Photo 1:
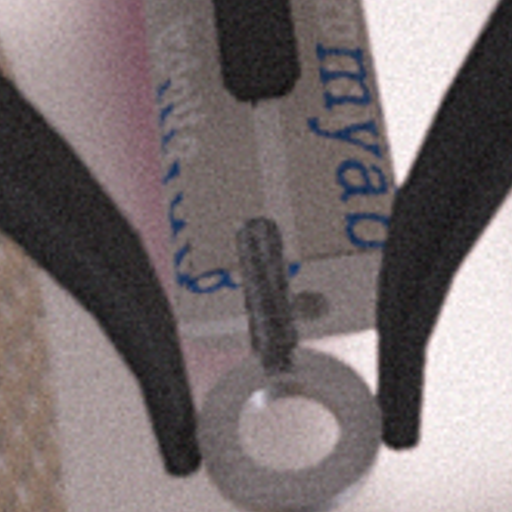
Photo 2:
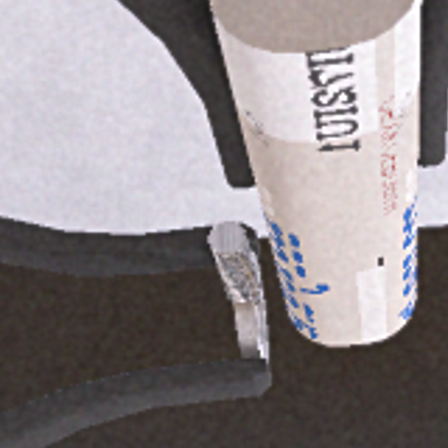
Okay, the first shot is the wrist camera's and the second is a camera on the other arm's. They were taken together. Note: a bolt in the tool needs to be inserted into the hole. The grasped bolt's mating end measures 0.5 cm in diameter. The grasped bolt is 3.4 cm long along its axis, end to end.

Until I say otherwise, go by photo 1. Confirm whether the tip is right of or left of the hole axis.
left
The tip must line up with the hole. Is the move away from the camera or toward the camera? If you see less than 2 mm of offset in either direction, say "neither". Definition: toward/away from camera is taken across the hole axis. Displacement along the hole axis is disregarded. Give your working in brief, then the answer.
Photo 1: tip at (258, 229), hole at (304, 307)
Photo 2: tip at (227, 236), hole at (351, 249)
Let g be the gap along the axis, d the offset away from photo 1's camera, and s the offset to the right in photo 1
s ≈ -3.8 mm
In photo 1 it looks -8.6 mm out along the axis: 0.82 g + 0.57 d + 0.01 s = -8.6
In photo 2 it looks -15.9 mm across the axis (right is positive): 1.0 d - 0.01 s = -15.9
Solving: g = 0.6 mm, d = -15.9 mm
Answer: away
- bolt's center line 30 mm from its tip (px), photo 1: (296, 481)
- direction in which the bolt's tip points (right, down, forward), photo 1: [-0.12, -0.91, 0.39]
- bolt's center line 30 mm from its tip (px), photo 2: (255, 324)
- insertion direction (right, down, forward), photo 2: [-0.08, -0.37, -0.92]
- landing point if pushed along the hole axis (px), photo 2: (226, 234)
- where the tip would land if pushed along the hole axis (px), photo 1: (257, 224)
